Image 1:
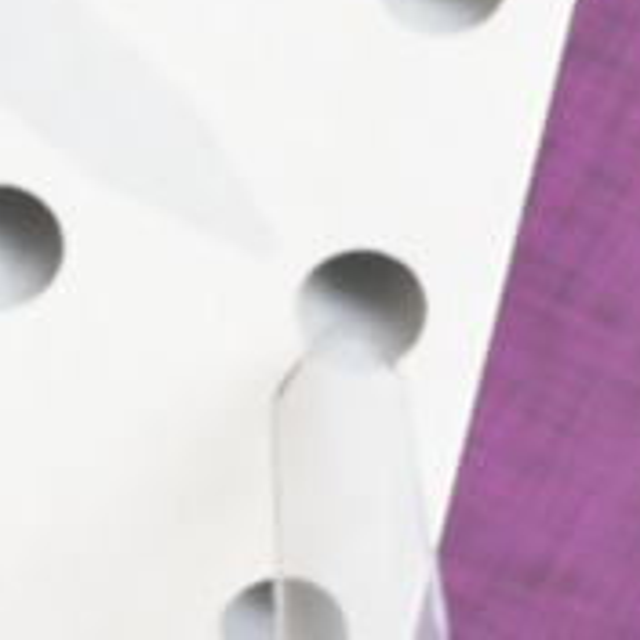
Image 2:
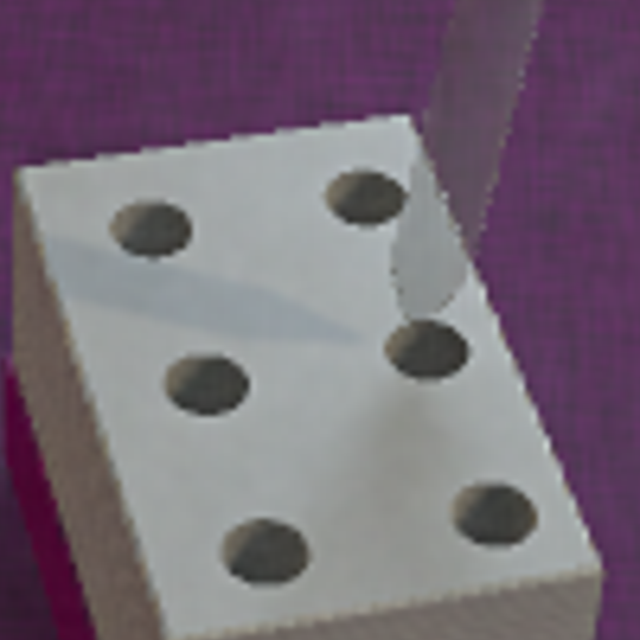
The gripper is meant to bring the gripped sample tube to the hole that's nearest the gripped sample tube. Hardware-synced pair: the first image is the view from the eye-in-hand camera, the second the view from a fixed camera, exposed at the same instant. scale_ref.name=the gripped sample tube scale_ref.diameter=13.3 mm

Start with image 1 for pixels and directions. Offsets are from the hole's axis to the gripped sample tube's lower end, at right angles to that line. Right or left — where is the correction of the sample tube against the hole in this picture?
Right
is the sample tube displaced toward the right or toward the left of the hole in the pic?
toward the left
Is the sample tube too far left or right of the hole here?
left
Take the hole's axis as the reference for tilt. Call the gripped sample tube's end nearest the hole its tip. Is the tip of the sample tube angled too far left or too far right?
Too far left
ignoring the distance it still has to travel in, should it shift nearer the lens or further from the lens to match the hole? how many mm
further from the lens, 0.7 mm
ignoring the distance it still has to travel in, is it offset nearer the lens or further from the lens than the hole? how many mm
nearer the lens, 0.7 mm
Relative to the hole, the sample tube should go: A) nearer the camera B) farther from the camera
B
